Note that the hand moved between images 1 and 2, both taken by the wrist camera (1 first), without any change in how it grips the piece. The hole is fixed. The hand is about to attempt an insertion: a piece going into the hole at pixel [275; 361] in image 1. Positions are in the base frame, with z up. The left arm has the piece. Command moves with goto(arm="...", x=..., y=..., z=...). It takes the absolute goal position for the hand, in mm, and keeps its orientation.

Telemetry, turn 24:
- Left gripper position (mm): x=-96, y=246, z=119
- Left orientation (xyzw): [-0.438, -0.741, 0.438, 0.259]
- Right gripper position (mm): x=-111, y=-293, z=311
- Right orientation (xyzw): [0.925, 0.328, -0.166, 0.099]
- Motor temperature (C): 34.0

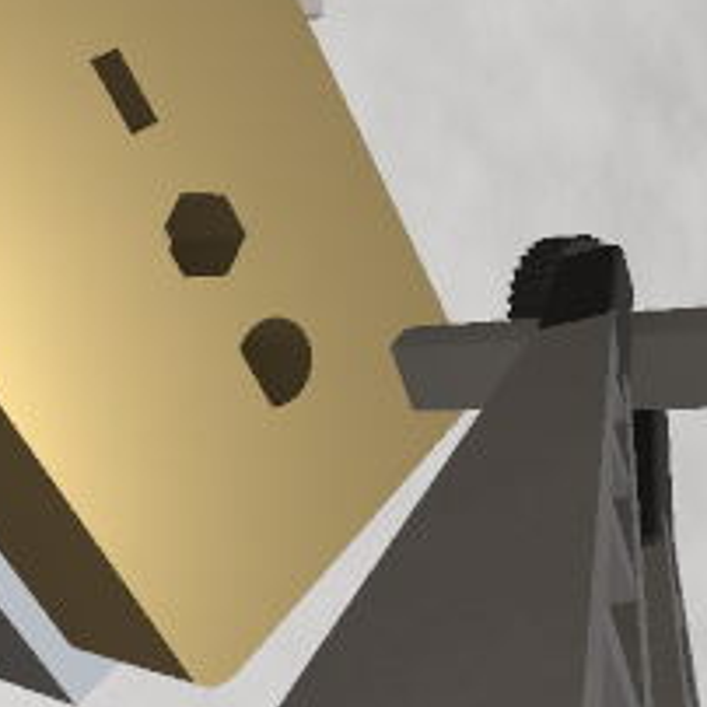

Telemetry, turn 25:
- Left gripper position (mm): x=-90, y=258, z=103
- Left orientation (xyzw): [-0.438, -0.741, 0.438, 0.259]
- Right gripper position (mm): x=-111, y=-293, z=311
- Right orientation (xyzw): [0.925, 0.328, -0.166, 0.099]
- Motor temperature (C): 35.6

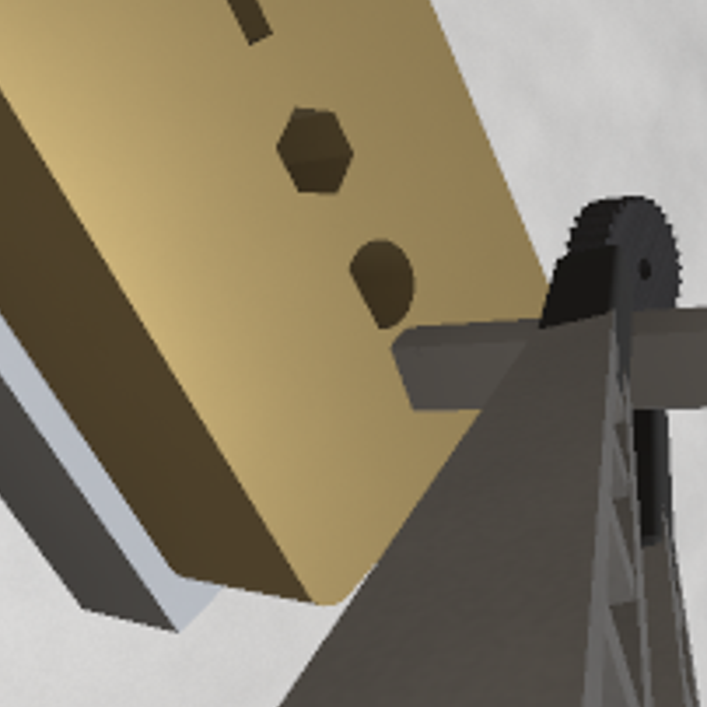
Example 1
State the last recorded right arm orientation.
[0.925, 0.328, -0.166, 0.099]
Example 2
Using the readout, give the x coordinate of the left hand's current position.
-90
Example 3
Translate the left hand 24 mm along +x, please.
goto(arm="left", x=-66, y=258, z=103)
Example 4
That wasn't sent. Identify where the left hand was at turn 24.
x=-96, y=246, z=119
